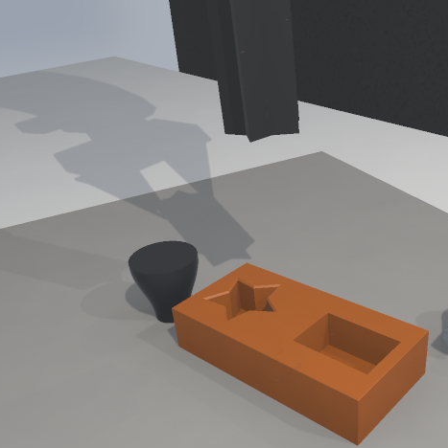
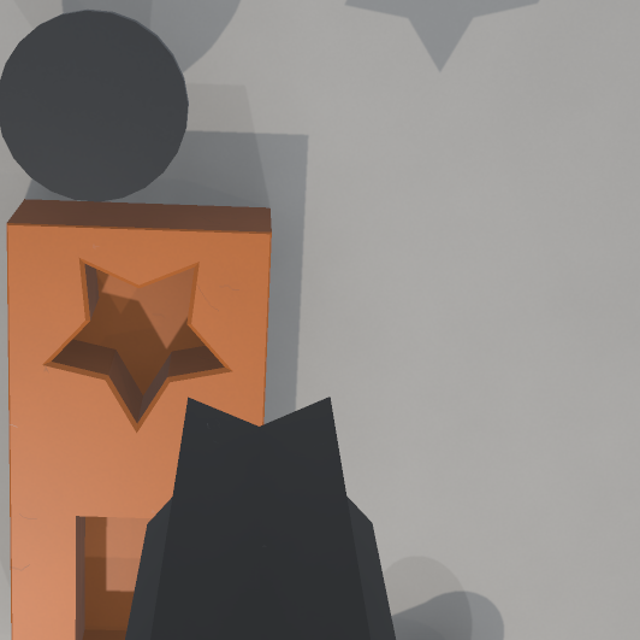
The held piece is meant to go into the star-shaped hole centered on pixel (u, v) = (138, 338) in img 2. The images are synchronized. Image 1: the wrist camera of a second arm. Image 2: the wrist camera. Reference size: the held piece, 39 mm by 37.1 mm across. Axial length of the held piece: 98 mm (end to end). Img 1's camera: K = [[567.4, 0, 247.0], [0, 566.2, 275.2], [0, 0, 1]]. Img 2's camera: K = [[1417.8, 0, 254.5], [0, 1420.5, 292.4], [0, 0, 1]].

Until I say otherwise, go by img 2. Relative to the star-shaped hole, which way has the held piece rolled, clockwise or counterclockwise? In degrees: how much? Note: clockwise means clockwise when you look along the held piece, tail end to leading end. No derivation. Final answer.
counterclockwise, 2°

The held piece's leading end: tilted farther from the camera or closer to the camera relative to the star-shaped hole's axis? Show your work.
Leading end at (259, 488)
50 mm back along its center line: (260, 622)
If it were straight, that would be at (261, 634)
The difference has a component of 12.4 px closer to the camera
At about 6.54 px/mm, that's 12.4 / 6.54 = 1.9 mm
Its tail end leans asin(1.9 / 50) = 2° that way, so its leading end points farther from the camera
Answer: farther
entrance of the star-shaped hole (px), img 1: (244, 297)
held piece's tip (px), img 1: (265, 129)
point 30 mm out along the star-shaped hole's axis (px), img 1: (239, 248)
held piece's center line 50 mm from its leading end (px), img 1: (254, 20)
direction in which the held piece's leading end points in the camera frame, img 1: [0.12, 0.87, 0.48]
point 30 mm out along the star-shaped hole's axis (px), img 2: (127, 382)
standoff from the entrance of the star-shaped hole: 84.4 mm
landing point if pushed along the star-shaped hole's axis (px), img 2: (257, 340)
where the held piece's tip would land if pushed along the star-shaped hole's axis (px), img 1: (276, 276)

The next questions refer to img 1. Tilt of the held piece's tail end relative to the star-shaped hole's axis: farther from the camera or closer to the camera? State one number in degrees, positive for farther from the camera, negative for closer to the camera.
1

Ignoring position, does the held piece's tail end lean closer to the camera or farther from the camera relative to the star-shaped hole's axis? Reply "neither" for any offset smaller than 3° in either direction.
neither
